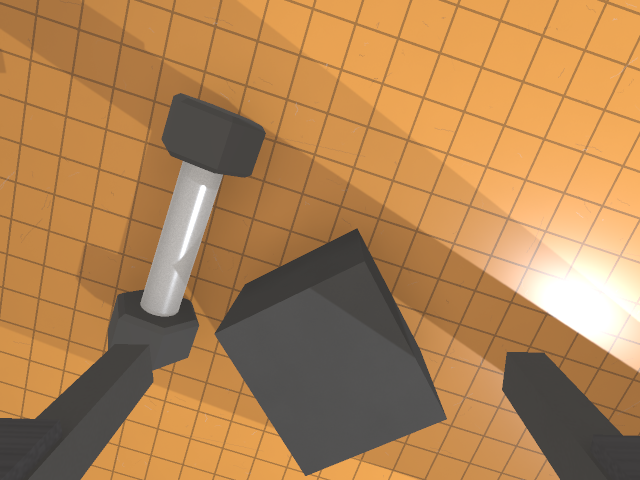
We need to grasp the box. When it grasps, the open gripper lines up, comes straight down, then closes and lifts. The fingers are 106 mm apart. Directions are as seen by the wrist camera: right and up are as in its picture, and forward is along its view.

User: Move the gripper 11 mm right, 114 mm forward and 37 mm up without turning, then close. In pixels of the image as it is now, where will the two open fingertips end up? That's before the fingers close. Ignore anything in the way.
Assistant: (250, 241) and (432, 243)

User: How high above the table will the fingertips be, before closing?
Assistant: 36 mm

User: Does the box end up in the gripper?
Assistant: No.

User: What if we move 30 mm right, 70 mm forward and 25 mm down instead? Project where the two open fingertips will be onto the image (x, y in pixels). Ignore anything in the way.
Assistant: (274, 369) and (498, 374)
